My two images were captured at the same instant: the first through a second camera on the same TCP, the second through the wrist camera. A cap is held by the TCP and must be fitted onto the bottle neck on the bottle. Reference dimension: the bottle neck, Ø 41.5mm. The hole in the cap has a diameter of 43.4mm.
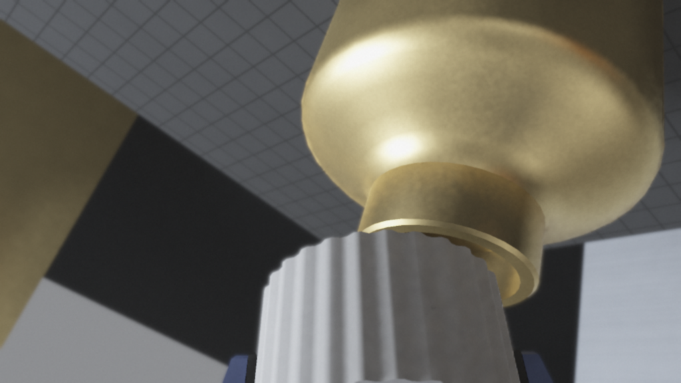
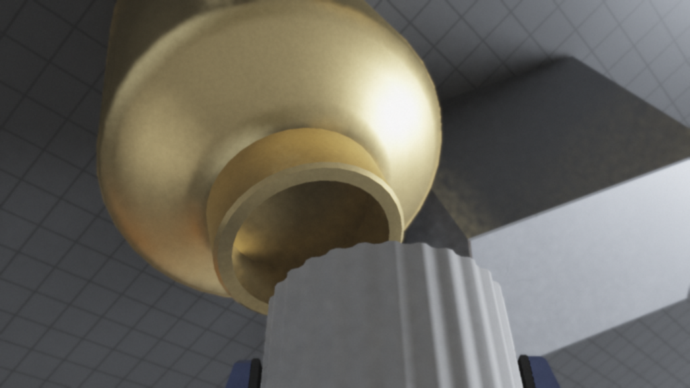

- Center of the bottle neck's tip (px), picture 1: [442, 271]
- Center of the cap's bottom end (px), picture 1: [380, 303]
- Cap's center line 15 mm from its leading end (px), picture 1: [384, 373]
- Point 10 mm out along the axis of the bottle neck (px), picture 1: [433, 312]
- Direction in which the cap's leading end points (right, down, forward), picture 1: [0.00, -0.73, 0.69]
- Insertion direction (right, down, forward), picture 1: [0.27, -0.82, 0.50]
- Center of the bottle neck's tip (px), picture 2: [313, 248]
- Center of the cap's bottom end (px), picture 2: [385, 313]
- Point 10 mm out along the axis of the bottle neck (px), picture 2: [325, 280]
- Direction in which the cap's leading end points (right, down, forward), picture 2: [0.00, -0.73, 0.69]
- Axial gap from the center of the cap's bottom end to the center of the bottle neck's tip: 1.44 cm
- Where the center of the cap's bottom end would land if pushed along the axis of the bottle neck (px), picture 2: [363, 268]
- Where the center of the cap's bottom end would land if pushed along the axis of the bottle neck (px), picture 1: [396, 242]
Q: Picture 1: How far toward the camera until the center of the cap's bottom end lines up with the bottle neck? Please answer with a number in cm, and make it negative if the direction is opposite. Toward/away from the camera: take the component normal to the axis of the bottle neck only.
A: -0.85
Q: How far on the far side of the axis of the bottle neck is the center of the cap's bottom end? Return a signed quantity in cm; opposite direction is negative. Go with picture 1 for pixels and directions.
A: -0.85
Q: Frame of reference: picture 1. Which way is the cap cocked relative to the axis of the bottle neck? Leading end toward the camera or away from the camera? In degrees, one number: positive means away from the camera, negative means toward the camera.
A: 12
